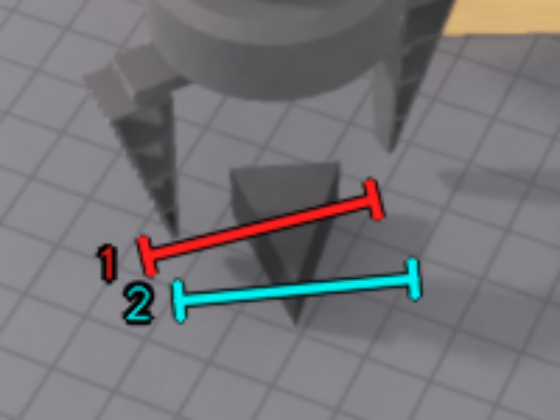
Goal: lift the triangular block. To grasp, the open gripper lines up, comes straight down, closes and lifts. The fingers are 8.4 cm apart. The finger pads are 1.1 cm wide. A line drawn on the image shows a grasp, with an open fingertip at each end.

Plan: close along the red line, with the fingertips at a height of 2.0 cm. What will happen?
It's held firmly, and lifts cleanly.
